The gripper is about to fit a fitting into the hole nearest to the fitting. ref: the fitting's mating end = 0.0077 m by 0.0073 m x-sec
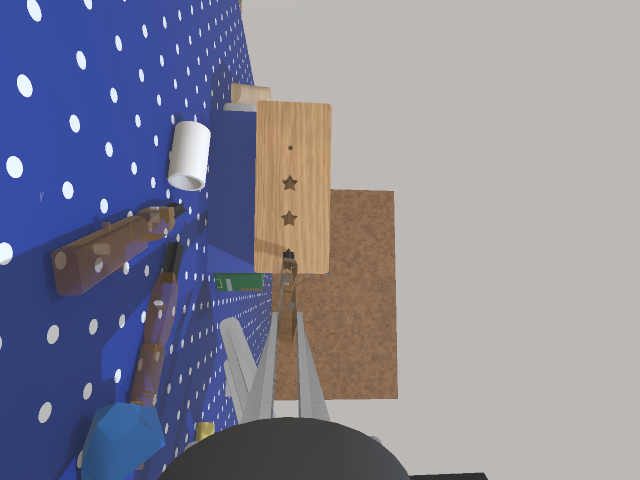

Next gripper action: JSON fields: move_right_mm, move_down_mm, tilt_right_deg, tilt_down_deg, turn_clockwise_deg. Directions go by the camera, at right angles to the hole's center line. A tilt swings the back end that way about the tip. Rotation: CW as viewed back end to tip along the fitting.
{"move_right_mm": 0.0, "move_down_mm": -0.1, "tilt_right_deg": -1, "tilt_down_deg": -17, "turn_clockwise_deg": -11}
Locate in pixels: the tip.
x=288, y=254
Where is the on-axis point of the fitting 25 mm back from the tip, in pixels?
x=288, y=267
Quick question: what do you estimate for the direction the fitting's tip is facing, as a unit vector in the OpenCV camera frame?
[-0.08, -0.29, 0.96]
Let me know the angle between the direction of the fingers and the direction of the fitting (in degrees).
0.0°
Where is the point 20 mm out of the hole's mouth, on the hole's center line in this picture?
x=287, y=255
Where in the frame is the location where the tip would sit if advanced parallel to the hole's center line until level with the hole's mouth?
x=288, y=254
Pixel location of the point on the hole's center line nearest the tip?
x=288, y=254
